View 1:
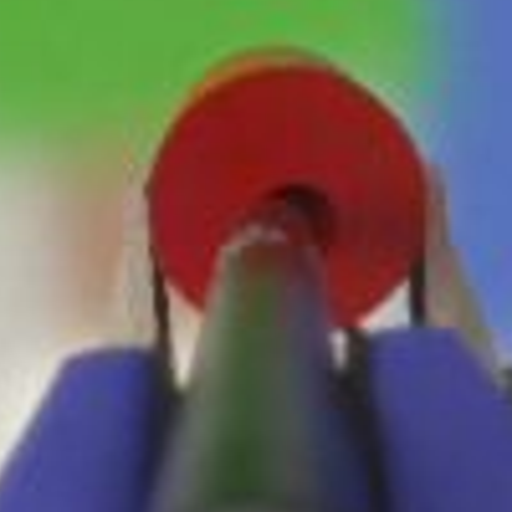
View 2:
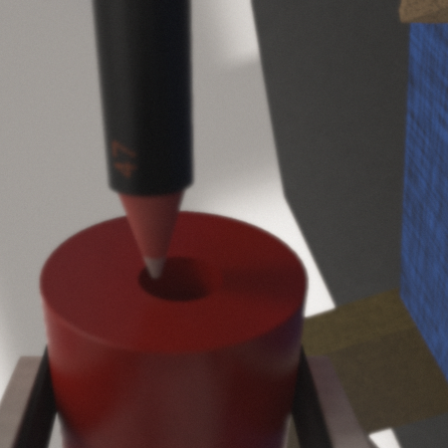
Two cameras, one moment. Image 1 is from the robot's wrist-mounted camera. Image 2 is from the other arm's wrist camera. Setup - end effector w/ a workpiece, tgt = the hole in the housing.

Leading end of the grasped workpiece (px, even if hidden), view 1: (270, 226)
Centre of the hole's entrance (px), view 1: (295, 226)
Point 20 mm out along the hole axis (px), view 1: (305, 267)
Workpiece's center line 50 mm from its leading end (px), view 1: (266, 326)
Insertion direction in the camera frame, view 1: [0.01, -0.33, 0.95]
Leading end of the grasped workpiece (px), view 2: (156, 275)
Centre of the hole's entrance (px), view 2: (180, 277)
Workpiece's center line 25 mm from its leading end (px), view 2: (144, 50)
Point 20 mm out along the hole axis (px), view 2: (181, 108)
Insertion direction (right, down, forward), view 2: [0.00, 0.84, 0.55]
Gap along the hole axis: 0.2 mm
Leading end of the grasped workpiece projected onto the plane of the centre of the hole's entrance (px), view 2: (156, 277)
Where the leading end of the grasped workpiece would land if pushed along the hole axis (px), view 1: (270, 226)
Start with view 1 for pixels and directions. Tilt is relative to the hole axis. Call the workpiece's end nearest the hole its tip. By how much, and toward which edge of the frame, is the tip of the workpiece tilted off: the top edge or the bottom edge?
3.5° toward the bottom edge
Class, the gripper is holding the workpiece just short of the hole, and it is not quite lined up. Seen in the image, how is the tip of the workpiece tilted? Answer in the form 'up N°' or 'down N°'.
down 3.5°
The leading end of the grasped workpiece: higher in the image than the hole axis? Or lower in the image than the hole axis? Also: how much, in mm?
Lower, 0.1 mm
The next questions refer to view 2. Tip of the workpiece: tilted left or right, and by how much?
Right by 1.8°
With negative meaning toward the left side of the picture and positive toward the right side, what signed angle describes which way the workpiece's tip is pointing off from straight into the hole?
+1.8°
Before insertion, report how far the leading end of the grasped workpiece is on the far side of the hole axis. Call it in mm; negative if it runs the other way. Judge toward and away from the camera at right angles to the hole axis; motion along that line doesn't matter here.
0.2
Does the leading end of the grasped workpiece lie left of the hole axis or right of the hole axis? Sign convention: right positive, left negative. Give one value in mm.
-2.8
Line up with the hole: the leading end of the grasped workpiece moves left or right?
Right
